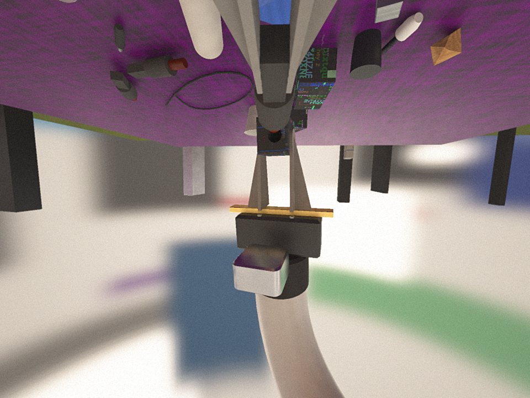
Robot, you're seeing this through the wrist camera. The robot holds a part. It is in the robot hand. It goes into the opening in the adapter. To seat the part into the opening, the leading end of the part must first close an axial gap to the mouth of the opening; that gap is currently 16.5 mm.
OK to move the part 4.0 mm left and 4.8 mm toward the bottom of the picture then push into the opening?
No. Swing the part's back end 16.1° left and 8.3° toward the bottom of the picture, pivoting on its tip. Then make that move, and push it straight in.

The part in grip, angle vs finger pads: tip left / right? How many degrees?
0.0°

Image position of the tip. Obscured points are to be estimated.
x=273, y=125

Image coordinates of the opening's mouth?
x=274, y=135

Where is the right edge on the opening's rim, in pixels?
x=281, y=134

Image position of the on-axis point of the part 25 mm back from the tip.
x=273, y=112

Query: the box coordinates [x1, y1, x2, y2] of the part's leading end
[267, 118, 280, 132]

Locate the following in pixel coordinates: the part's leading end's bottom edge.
x=273, y=132

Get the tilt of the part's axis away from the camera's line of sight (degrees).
19.6

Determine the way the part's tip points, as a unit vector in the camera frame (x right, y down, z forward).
[0.04, -0.01, 1.00]

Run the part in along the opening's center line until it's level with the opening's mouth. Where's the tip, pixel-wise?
x=278, y=129
